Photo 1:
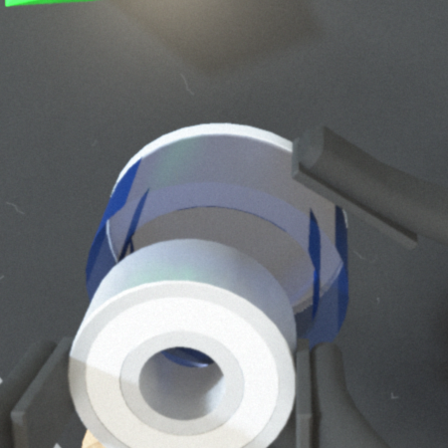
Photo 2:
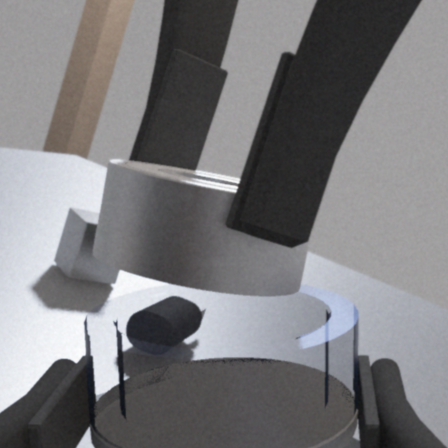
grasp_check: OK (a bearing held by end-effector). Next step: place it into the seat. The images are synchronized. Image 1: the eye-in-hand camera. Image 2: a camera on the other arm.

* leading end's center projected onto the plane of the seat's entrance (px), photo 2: (199, 310)
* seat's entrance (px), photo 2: (224, 312)
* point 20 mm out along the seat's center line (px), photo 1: (204, 360)
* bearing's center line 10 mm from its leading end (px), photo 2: (207, 220)
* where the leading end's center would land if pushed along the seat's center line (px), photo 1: (198, 305)
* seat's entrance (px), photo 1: (216, 293)
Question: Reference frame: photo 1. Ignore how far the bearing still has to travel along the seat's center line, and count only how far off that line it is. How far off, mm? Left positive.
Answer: 3 mm
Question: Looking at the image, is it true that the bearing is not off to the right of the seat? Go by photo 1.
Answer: Yes
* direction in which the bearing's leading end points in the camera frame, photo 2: [-0.20, 0.97, 0.11]
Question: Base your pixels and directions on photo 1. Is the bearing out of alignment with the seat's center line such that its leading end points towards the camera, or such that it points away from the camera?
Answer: away
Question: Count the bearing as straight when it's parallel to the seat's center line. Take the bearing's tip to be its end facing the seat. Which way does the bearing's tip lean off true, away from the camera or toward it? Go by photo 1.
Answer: Away
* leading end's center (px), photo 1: (192, 333)
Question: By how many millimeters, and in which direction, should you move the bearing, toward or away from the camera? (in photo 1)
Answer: 4 mm toward the camera
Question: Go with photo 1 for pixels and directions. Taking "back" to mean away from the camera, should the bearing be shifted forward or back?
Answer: forward
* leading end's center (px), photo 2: (198, 268)
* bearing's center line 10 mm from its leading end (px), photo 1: (187, 359)
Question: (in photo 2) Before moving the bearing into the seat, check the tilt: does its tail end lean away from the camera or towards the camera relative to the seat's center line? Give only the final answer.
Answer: away
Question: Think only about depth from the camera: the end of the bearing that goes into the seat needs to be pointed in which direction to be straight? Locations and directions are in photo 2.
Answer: Away from the camera
